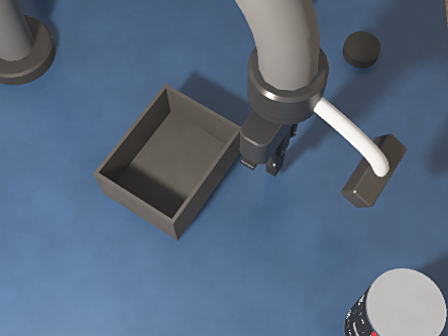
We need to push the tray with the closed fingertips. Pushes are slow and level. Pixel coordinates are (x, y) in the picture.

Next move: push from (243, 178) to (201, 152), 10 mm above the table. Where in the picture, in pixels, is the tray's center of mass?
(172, 164)

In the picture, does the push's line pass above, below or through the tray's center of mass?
Above it

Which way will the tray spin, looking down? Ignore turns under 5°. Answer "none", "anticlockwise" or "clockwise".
anticlockwise
